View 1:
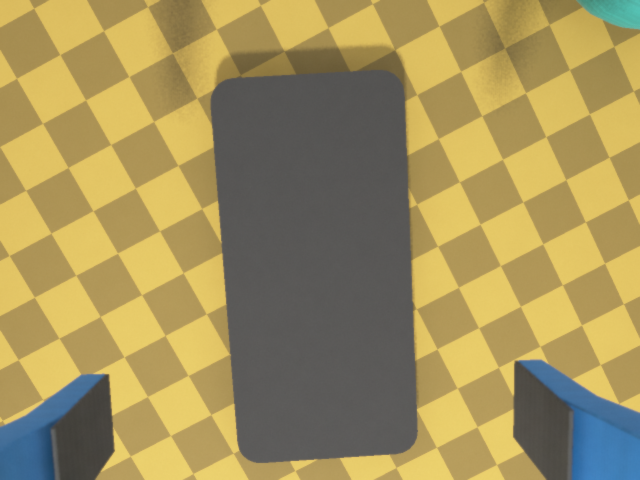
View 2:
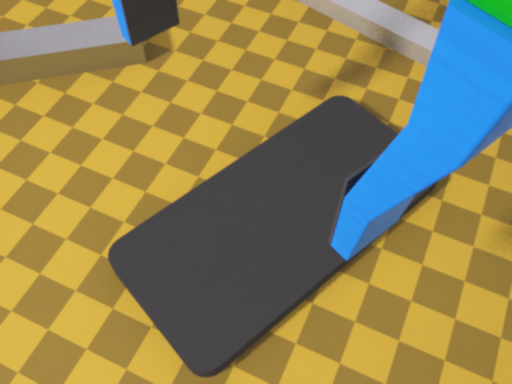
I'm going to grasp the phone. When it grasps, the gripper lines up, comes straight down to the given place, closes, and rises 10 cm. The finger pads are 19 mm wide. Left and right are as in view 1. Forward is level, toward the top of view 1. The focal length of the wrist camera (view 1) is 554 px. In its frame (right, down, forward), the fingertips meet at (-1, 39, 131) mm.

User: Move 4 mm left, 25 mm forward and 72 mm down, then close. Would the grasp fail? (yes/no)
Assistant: no

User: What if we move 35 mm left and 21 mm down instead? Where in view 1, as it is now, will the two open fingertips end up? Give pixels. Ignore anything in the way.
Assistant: (10, 380) and (359, 368)

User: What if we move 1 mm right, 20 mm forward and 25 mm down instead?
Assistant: (145, 306) and (488, 296)

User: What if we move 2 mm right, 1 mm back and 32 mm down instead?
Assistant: (158, 370) and (482, 360)
